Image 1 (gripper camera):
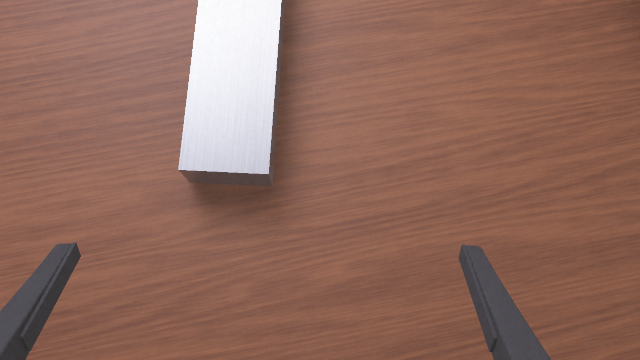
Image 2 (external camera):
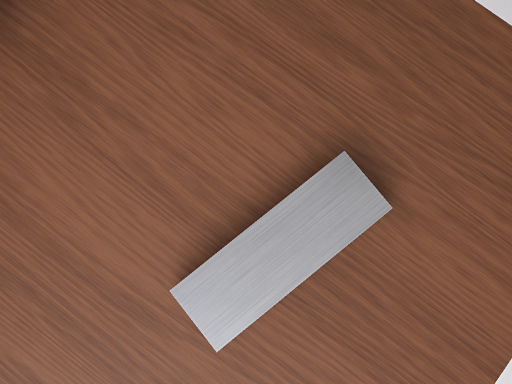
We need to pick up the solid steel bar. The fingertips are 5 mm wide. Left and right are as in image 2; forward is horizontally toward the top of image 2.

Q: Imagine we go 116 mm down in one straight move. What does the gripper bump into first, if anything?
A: Nothing
